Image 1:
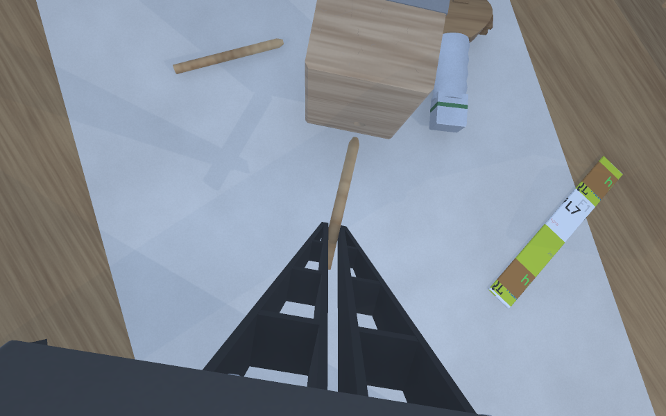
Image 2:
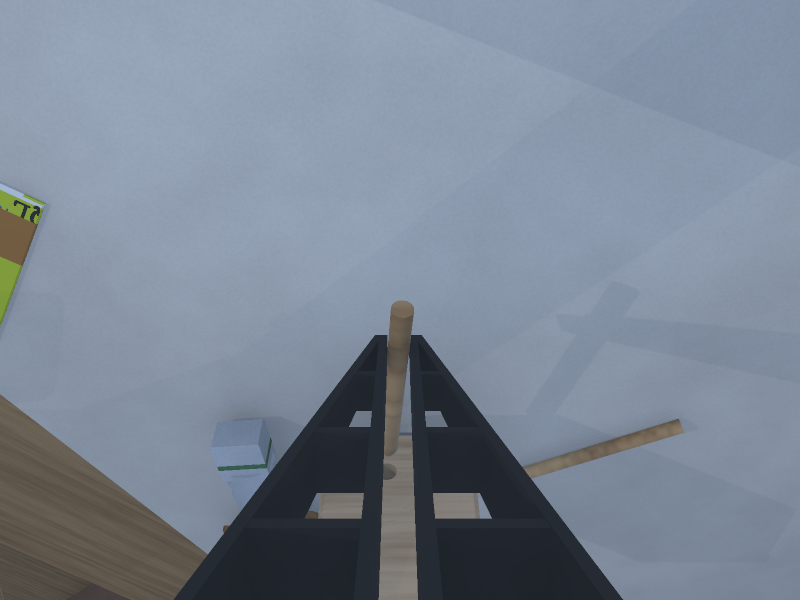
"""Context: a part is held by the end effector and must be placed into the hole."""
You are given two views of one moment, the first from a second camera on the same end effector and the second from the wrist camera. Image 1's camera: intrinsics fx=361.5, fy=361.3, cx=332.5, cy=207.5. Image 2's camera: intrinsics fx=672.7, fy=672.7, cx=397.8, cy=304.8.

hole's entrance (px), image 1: x=359, y=124
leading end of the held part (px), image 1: x=355, y=138
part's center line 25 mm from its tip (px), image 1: x=343, y=187
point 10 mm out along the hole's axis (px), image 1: x=355, y=144
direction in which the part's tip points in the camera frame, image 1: [0.23, -0.94, 0.25]
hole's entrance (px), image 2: x=386, y=471
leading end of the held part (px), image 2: x=388, y=452
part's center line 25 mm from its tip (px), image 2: x=393, y=404
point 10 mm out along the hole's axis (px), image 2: x=386, y=449
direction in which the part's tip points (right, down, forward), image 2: [-0.06, 0.66, 0.74]
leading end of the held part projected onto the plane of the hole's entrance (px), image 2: x=388, y=466
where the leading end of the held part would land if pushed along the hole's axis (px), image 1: x=357, y=125
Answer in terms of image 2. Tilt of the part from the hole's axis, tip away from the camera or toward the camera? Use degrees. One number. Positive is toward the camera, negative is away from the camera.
-9
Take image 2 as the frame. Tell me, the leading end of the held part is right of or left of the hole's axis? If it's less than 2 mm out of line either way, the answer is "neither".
neither
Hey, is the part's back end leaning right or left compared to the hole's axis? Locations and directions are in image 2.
right
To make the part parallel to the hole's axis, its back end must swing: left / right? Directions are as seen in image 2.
left
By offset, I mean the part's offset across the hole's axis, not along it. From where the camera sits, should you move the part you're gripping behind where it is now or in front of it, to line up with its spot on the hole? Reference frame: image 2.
In front
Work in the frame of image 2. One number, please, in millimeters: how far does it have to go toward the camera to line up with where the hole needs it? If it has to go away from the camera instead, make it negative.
+2.0 mm
